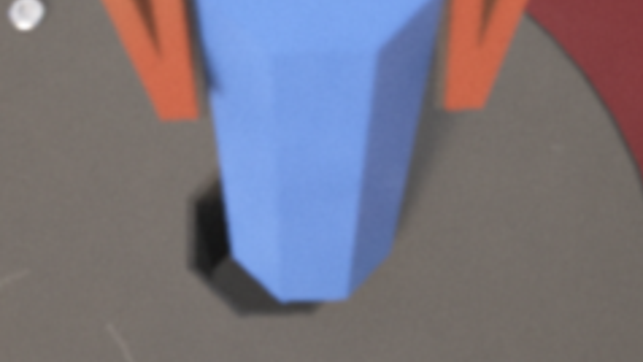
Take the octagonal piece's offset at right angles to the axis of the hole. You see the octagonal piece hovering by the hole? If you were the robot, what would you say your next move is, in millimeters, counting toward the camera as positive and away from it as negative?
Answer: -0.7 mm
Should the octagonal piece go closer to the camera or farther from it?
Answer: Farther
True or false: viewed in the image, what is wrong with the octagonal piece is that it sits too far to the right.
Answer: True
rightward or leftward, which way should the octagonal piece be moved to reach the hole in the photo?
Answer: leftward
